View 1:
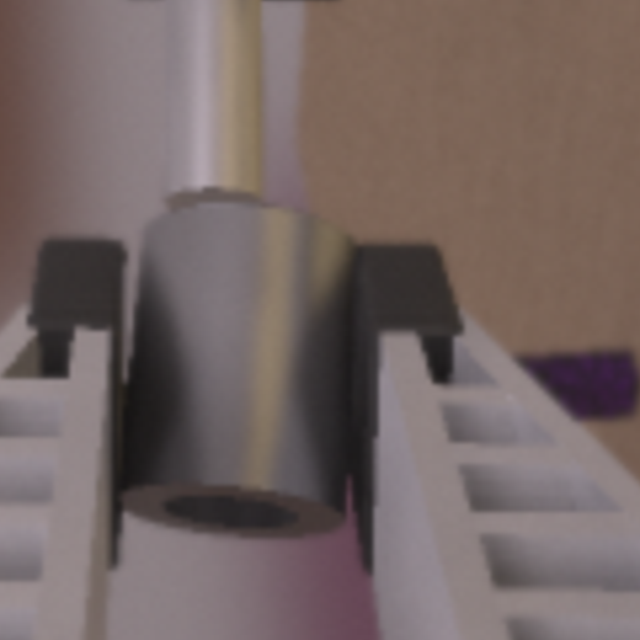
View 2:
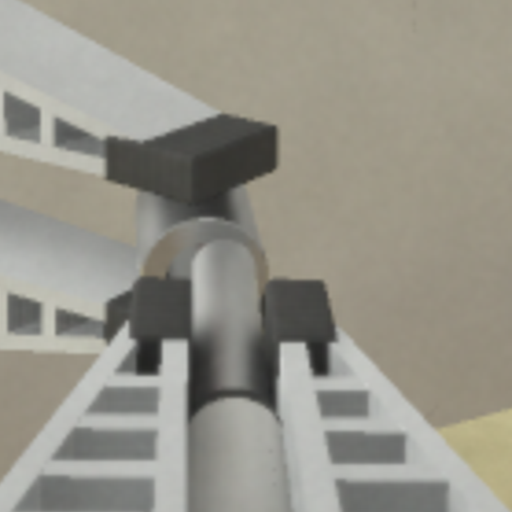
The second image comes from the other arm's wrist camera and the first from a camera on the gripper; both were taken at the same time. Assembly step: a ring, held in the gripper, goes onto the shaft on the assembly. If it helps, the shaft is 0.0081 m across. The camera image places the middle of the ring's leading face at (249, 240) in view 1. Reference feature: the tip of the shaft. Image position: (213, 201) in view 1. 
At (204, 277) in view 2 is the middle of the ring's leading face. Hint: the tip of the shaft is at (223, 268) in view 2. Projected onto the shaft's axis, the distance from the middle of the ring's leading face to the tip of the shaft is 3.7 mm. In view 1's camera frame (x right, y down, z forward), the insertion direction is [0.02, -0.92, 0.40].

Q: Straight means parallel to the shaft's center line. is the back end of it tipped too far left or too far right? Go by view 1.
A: left
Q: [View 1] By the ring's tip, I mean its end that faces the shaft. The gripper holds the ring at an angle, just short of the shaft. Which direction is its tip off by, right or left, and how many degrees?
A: Right, 4 degrees
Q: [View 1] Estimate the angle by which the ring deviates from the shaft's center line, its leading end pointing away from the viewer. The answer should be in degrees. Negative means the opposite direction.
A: +5
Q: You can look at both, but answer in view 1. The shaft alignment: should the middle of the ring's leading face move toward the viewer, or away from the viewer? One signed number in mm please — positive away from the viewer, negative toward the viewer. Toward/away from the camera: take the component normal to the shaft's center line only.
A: +2.3
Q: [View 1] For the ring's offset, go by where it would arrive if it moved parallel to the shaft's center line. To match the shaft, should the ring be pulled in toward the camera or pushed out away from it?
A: Pushed out
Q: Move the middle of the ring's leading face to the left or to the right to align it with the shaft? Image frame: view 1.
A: Left
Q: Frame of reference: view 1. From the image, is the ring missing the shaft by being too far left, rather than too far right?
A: No
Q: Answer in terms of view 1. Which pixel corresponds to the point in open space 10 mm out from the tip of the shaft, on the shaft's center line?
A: (212, 325)
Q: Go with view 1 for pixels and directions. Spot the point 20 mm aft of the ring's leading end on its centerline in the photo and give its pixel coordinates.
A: (231, 496)
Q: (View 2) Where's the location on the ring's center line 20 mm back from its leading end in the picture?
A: (193, 214)
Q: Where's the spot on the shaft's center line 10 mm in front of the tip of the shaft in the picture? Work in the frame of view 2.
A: (222, 240)
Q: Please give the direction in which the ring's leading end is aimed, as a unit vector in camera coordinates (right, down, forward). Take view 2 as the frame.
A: [0.08, 0.32, -0.95]
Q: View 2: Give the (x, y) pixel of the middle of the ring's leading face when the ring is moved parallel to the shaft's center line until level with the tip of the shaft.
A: (204, 289)
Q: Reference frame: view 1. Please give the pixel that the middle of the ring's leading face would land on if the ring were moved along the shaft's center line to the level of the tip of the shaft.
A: (249, 194)
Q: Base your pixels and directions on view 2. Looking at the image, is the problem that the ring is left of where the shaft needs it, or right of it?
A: It's left of it.
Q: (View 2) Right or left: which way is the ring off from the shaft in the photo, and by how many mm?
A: Left, 2.6 mm
